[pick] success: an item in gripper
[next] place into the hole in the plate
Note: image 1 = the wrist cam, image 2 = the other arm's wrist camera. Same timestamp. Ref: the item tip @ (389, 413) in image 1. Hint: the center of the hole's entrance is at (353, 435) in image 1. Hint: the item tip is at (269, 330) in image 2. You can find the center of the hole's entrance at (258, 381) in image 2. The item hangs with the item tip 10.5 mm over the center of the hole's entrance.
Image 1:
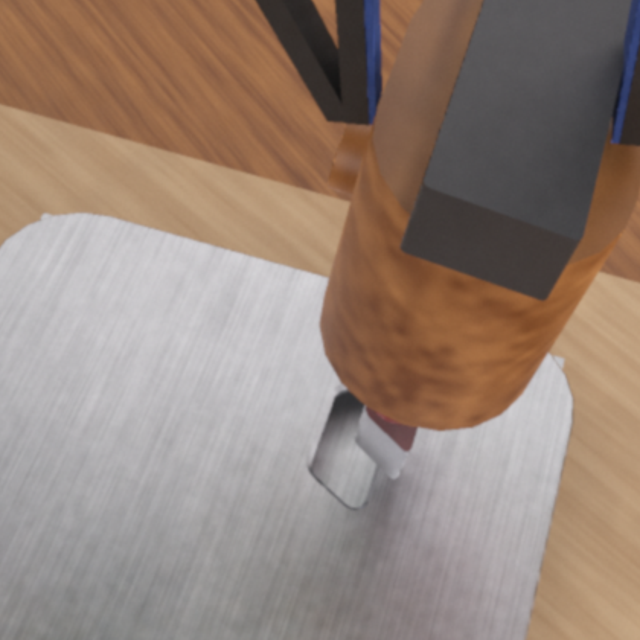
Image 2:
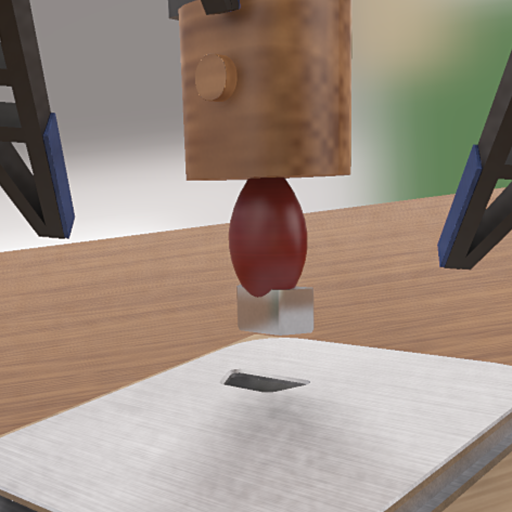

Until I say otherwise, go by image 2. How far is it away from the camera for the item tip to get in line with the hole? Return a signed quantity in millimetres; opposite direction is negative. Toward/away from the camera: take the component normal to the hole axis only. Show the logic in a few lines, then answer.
Image 2: tip at (269, 330), hole at (258, 381)
Image 1: tip at (389, 413), hole at (353, 435)
Let g be the gap along the axis, d the offset away from image 2's camera, and s the offset to the right in image 2
s ≈ 3.6 mm
In image 2 it looks 11.0 mm out along the axis: 0.95 g + 0.32 d = 11.0
In image 1 it looks 4.7 mm across the axis (right is positive): 0.84 d + 0.53 s = 4.7
Solving: g = 10.5 mm, d = 3.3 mm
Answer: -3.3
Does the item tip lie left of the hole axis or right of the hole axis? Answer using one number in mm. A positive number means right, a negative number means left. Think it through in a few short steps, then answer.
Tip at (269, 330), hole at (258, 381)
Gap along the axis ≈ 10.5 mm
Pushed straight in, it lands at (273, 375)
Its miss has a component of 15.8 px right
Scale that way ≈ 4.45 px/mm
Offset = 15.8 / 4.45 = 3.6 mm
Answer: 3.6
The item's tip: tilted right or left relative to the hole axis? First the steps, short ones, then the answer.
Tip at (269, 330)
50 mm back along its center line: (264, 93)
If it were straight, that would be at (246, 92)
The difference has a component of 18.7 px right
At about 4.89 px/mm, that's 18.7 / 4.89 = 3.8 mm
Its top leans asin(3.8 / 50) = 4° that way, so its tip points left
Answer: left
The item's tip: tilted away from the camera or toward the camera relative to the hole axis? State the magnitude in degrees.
5° toward
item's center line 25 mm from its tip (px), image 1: (427, 324)
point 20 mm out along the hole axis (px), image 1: (362, 367)
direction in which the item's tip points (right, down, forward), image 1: [-0.25, 0.49, 0.83]
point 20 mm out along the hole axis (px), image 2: (249, 293)
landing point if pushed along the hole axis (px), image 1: (383, 446)
